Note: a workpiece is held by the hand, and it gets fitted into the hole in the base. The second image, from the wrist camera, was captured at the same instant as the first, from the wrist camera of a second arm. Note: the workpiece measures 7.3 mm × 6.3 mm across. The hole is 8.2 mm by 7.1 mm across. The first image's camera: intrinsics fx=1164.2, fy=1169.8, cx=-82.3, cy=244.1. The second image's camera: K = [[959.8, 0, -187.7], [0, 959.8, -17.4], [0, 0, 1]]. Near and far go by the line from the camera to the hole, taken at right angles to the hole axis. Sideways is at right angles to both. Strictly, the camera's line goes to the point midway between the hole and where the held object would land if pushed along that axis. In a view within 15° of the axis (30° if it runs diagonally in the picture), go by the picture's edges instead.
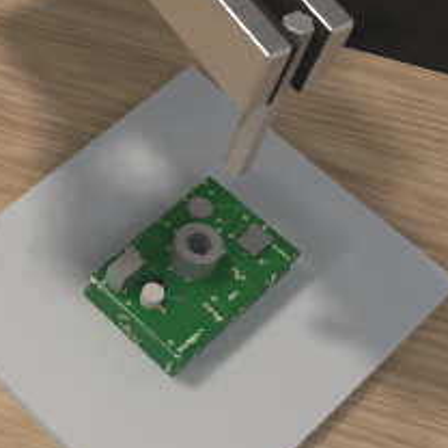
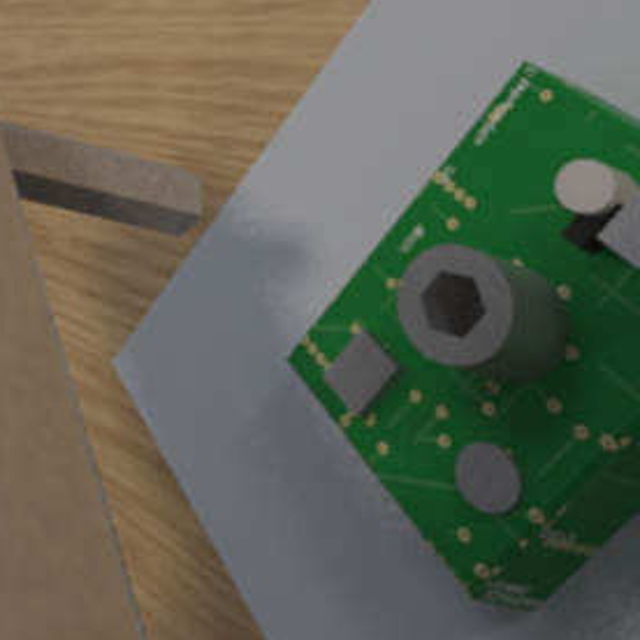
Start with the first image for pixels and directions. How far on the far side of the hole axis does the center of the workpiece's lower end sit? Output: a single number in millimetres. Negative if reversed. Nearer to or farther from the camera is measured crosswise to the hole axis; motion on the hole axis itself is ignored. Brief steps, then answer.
The first image: tip at (235, 166), hole at (199, 243)
The second image: tip at (182, 202), hole at (451, 303)
Let g be the gap along the axis, d the offset away from the first image's camera, and s the offset to the right in the first image
s ≈ -0.2 mm
In the first image it looks 21.6 mm out along the axis: 0.55 g + 0.83 d = 21.6
In the second image it looks -1.5 mm across the axis (down is positive): 0.99 d - 0.12 s = -1.5
Solving: g = 41.6 mm, d = -1.5 mm
Final answer: -1.5
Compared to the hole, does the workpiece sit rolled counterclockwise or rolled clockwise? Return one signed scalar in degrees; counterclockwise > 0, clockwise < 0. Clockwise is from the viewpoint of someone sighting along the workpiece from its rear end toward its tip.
-14
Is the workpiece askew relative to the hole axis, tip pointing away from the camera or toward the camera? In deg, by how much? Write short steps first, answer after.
Tip at (235, 166)
50 mm back along its center line: (296, 29)
If it were straight, that would be at (295, 39)
The difference has a component of 9.5 px away from the camera
At about 3.42 px/mm, that's 9.5 / 3.42 = 2.8 mm
Its rear end leans asin(2.8 / 50) = 3° that way, so its tip points toward the camera
Final answer: Toward, 3°
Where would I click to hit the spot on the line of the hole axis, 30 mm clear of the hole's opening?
(226, 186)
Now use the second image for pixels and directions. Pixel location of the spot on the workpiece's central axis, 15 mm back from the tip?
(64, 173)
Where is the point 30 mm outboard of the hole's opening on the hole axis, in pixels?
(259, 242)
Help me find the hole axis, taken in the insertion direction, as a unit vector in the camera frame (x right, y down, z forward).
[0.90, 0.32, 0.30]
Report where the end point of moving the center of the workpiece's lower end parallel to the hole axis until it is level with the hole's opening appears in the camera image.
(457, 292)
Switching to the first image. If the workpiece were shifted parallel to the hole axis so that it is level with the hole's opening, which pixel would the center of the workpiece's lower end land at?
(196, 247)
